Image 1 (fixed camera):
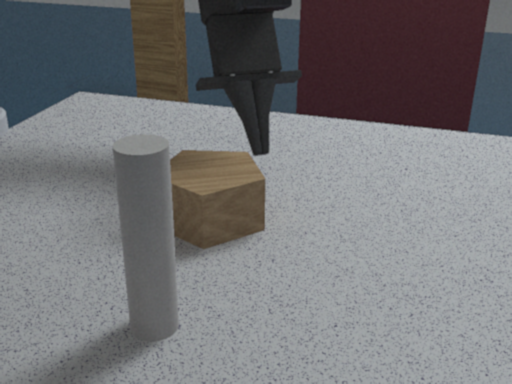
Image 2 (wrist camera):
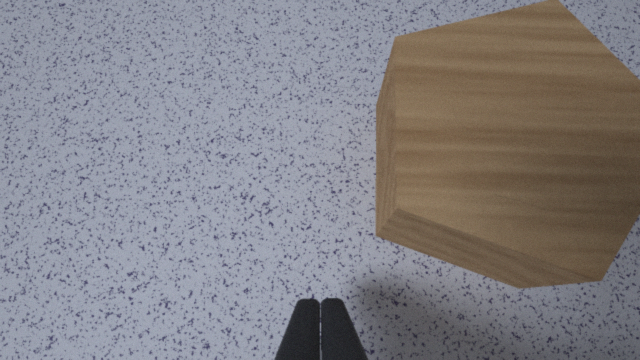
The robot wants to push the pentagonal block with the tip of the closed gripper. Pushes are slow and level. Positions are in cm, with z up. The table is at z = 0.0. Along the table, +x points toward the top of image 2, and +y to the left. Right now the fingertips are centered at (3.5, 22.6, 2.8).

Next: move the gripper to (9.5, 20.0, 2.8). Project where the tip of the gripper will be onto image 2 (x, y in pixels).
(401, 115)

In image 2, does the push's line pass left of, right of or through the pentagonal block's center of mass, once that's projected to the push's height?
Left of it

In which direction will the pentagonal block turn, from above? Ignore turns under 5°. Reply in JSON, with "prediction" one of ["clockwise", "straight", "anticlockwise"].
{"prediction": "clockwise"}

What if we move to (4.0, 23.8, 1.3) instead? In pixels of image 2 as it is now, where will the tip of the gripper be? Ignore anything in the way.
(281, 294)

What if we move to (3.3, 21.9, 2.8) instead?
(344, 319)

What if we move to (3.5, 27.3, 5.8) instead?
(90, 313)
